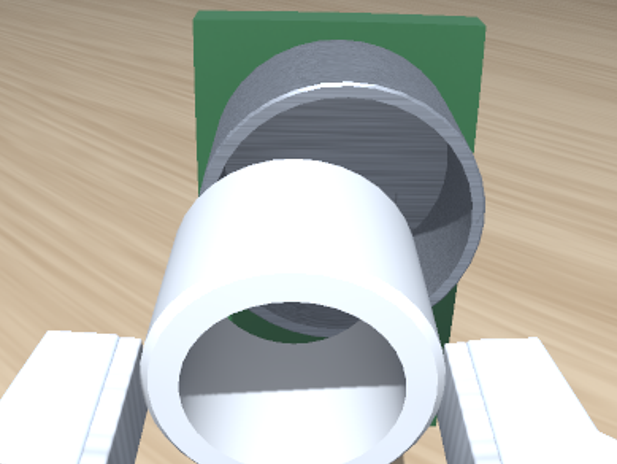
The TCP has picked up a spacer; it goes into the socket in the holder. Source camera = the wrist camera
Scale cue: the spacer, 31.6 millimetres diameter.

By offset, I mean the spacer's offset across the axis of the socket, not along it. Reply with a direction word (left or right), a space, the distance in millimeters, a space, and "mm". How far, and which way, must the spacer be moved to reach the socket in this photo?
right 6.8 mm
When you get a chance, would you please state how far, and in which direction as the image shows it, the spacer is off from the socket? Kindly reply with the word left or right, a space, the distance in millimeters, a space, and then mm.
left 6.8 mm
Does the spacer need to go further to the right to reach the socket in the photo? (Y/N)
Y
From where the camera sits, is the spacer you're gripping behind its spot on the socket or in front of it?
Behind
